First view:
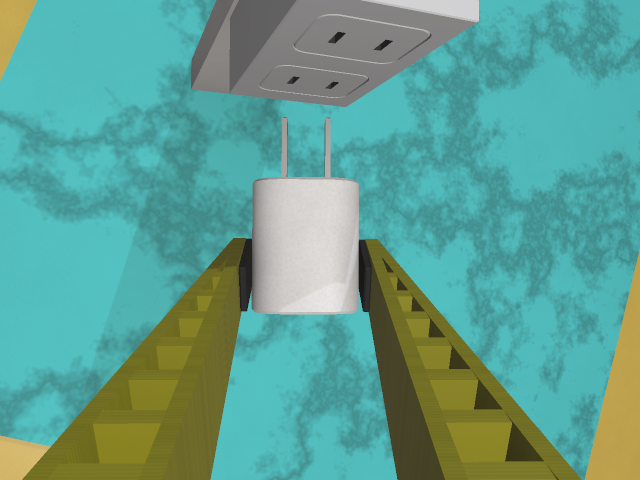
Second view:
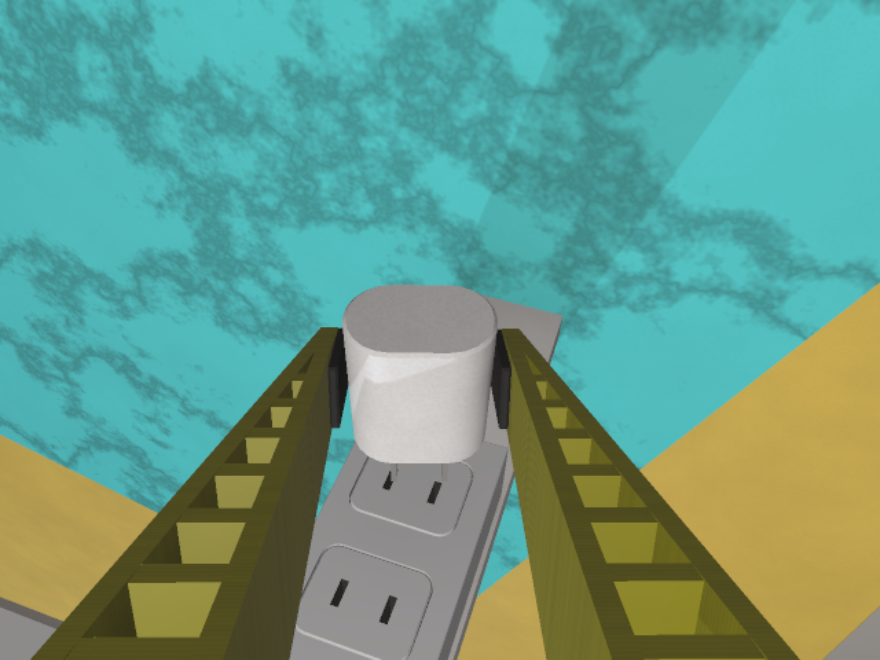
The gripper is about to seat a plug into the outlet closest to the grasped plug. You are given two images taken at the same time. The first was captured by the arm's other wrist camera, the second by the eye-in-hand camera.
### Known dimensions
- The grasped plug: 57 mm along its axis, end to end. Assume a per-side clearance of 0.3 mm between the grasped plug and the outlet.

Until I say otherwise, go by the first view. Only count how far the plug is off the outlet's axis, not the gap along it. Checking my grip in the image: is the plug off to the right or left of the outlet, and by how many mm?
Left, 2 mm

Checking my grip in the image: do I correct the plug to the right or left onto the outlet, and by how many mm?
Right, 2 mm

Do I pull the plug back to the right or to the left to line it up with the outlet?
right

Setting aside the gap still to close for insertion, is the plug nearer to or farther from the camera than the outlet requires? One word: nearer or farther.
nearer

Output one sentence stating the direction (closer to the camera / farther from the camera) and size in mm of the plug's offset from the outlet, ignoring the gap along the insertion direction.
The plug is 3 mm closer to the camera.
